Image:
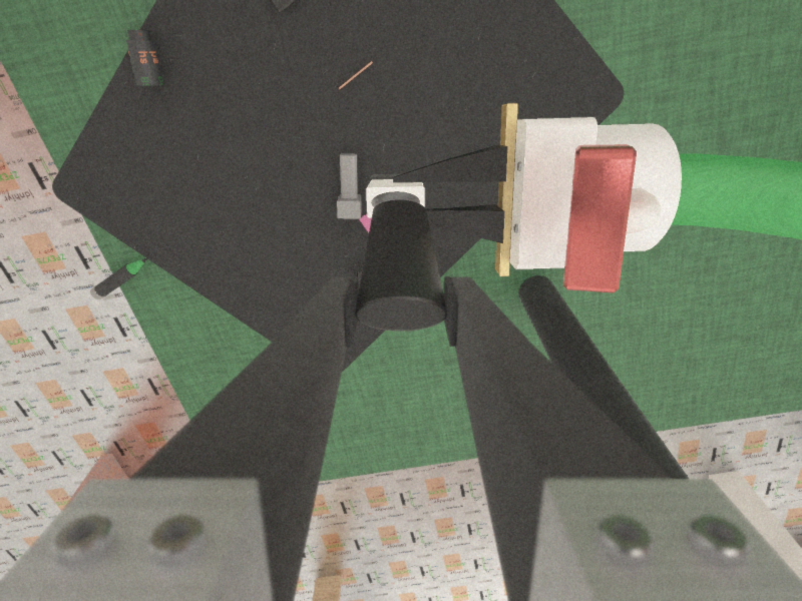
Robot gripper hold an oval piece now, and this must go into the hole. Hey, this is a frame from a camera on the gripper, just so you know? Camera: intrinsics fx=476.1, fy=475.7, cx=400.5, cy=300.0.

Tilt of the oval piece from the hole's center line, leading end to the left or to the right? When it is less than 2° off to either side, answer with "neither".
neither
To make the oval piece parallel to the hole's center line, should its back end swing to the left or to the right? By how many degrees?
0.4° left
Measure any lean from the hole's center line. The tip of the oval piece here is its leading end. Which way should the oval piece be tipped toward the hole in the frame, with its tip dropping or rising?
dropping
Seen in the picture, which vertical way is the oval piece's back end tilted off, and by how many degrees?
Down, 5.7°
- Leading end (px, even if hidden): (399, 210)
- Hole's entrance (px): (395, 202)
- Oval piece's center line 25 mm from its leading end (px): (399, 225)
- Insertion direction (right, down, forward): [0.00, -0.34, 0.94]
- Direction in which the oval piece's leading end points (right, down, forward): [-0.01, -0.43, 0.90]
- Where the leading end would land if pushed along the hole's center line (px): (399, 202)
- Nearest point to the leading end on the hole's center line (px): (395, 211)
